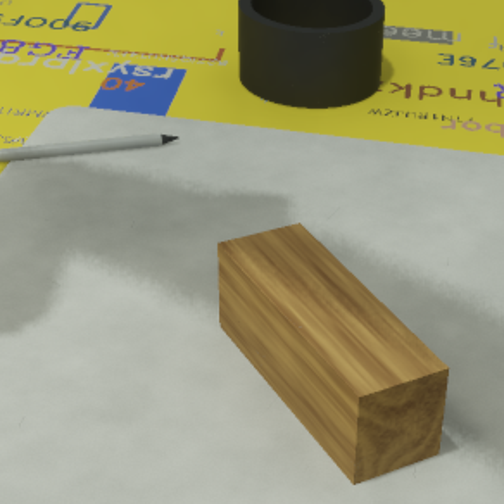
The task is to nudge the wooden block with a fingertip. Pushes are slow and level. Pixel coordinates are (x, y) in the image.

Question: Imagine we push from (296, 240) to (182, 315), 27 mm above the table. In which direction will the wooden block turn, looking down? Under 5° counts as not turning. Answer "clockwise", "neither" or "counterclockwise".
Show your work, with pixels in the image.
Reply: In the image, it goes mostly left.
The center of mass is at (324, 345). Projected to the push's height, it's at (325, 336).
The push's line passes above the center of mass.
Pushing left, above the center of mass, turns it counterclockwise.
Answer: counterclockwise
